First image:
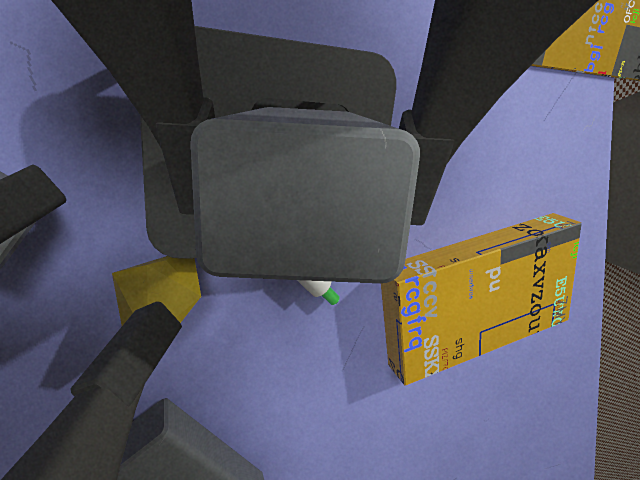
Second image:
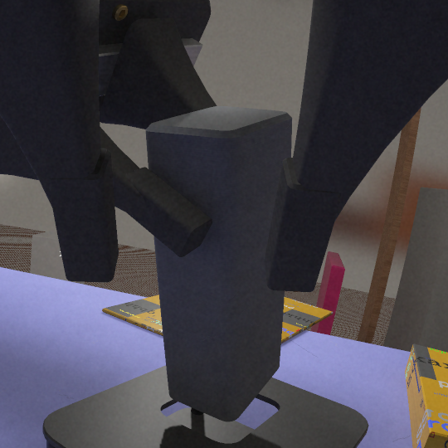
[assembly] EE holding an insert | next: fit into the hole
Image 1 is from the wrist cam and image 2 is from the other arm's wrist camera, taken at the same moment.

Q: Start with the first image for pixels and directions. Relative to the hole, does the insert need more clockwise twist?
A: Yes.
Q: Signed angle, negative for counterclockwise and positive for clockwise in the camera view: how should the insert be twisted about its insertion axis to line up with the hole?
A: 2°
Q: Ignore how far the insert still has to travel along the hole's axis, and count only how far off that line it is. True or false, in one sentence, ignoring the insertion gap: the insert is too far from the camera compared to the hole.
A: False, it is not too far from the camera.
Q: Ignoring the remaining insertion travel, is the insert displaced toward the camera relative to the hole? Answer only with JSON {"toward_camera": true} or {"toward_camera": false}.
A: {"toward_camera": true}
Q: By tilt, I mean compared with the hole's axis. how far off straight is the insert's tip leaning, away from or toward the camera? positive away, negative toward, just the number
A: +17°
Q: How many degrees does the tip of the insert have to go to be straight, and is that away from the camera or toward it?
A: 17°, toward the camera
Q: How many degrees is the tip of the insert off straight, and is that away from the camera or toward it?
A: 17°, away from the camera
